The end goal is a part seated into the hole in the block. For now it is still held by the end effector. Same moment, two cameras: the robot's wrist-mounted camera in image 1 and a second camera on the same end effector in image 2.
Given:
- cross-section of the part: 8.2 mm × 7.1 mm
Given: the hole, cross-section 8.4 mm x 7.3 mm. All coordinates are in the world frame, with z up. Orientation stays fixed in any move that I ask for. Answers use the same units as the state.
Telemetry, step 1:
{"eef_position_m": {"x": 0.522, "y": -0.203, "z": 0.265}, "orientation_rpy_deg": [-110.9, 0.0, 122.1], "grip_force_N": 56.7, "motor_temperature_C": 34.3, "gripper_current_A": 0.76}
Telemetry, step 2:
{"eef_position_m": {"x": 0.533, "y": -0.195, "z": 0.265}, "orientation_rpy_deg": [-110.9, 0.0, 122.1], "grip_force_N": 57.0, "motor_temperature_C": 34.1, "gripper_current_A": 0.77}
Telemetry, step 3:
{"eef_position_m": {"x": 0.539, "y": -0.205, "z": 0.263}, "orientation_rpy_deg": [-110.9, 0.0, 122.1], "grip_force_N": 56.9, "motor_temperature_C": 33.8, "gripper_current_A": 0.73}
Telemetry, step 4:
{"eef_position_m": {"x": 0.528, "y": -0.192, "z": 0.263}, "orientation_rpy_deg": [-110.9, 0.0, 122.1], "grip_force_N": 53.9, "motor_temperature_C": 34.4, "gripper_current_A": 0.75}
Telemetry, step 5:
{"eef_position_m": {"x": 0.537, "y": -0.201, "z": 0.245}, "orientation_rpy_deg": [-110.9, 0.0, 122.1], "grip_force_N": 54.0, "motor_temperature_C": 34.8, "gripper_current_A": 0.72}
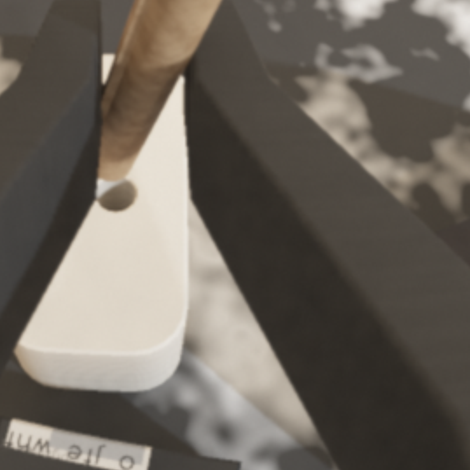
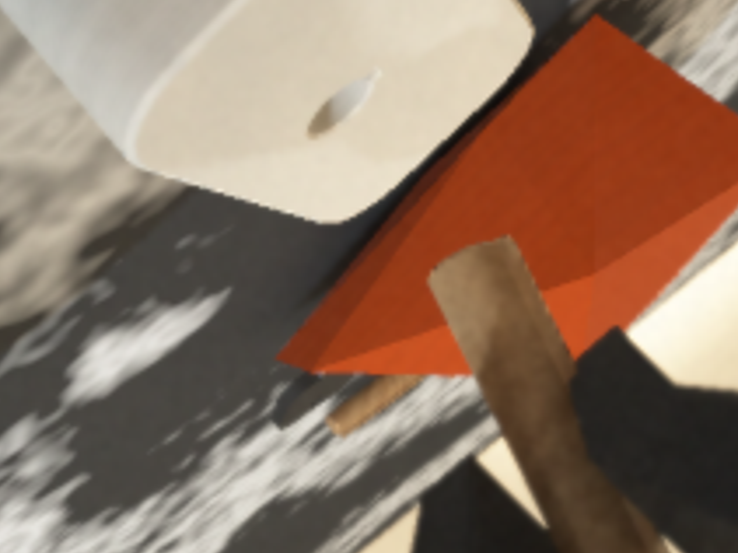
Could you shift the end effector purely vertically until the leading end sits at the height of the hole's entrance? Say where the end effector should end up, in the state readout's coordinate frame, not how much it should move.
{"x": 0.537, "y": -0.201, "z": 0.226}
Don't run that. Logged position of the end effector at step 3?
{"x": 0.539, "y": -0.205, "z": 0.263}
